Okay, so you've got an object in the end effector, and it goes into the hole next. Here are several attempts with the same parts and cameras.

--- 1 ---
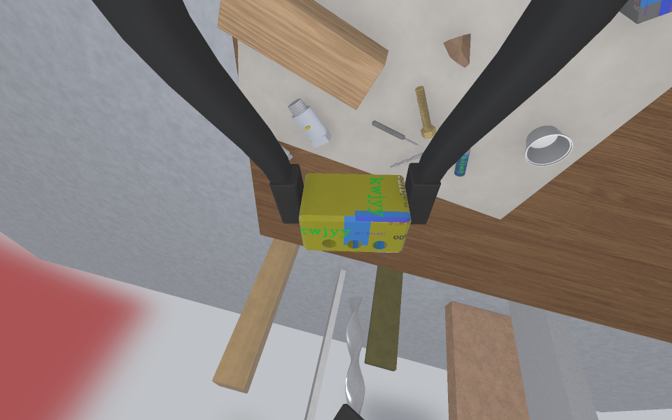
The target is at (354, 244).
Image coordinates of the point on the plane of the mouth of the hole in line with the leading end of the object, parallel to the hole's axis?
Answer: (354, 244)

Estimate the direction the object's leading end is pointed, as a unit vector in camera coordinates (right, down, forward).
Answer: [0.04, -0.75, 0.66]

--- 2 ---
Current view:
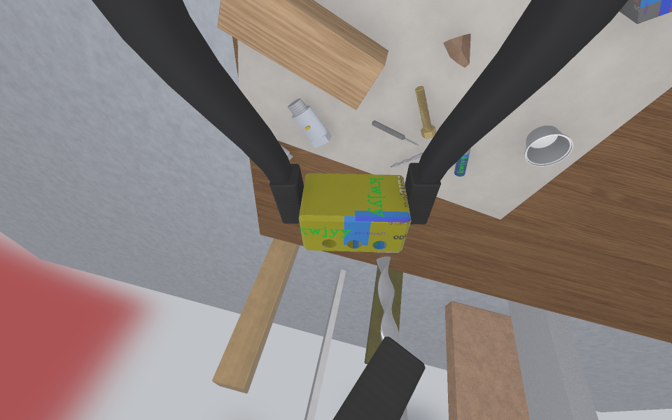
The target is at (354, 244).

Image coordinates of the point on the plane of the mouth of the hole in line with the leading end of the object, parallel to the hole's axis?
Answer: (382, 242)

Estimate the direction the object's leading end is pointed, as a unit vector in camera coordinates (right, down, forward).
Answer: [0.04, -0.75, 0.66]

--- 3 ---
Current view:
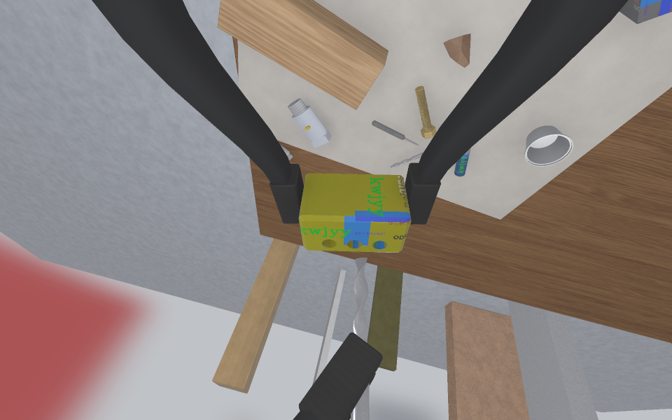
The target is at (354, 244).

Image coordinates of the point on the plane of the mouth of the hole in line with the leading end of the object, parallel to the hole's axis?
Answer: (360, 251)

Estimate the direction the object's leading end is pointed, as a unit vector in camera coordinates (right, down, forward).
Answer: [0.06, -0.84, 0.55]

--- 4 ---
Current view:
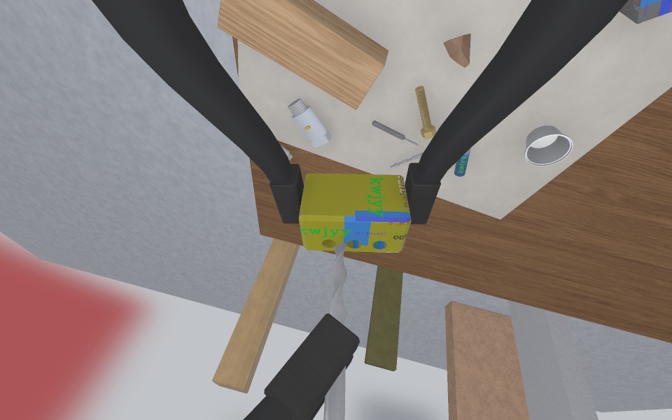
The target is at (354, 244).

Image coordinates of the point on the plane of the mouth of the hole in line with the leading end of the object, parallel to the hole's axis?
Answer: (340, 243)

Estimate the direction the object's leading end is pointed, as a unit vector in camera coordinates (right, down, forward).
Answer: [0.04, -0.75, 0.66]

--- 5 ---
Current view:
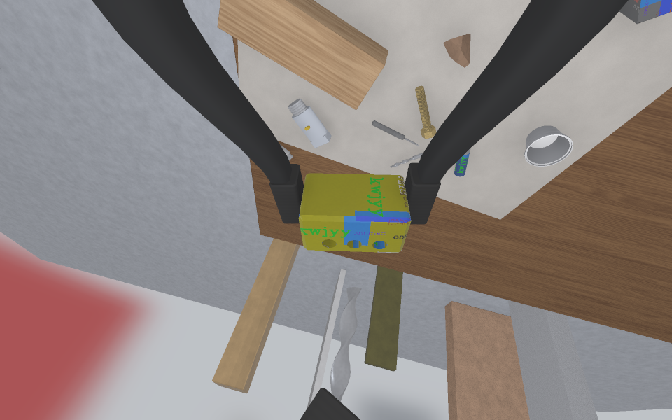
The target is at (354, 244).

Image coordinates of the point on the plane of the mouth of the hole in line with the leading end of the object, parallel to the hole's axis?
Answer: (353, 241)

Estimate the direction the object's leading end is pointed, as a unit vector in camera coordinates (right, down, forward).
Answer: [0.19, -0.74, 0.65]

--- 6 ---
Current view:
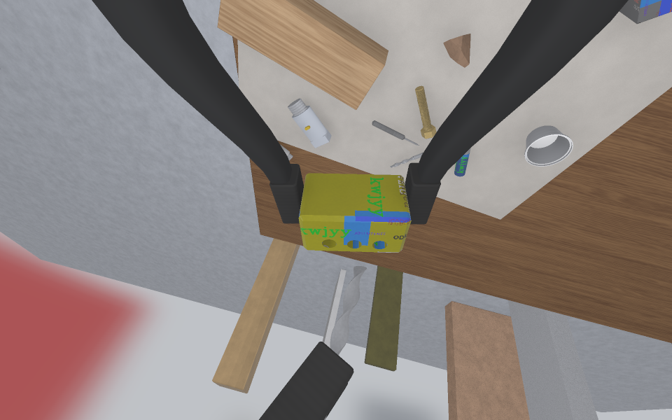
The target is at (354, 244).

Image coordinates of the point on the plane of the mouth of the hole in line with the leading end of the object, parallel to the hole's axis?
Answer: (359, 247)

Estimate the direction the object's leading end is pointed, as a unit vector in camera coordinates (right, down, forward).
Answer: [0.31, -0.72, 0.63]

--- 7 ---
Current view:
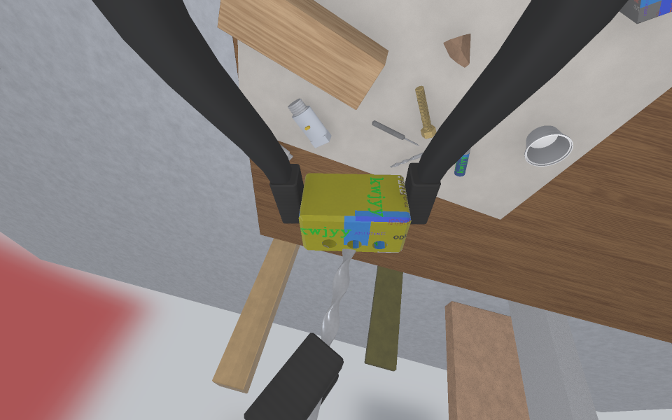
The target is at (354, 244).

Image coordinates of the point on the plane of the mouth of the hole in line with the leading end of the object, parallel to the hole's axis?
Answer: (349, 233)

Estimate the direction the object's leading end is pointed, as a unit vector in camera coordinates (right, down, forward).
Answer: [0.25, -0.86, 0.44]

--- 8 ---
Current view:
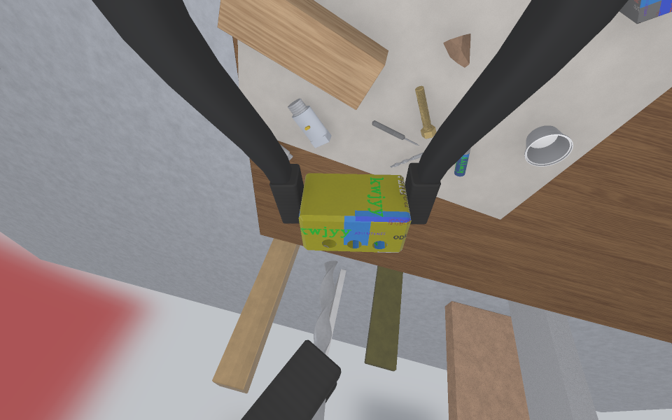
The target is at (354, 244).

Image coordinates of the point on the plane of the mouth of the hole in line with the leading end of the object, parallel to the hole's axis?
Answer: (332, 242)

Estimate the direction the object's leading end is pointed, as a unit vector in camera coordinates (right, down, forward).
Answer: [0.09, -0.72, 0.68]
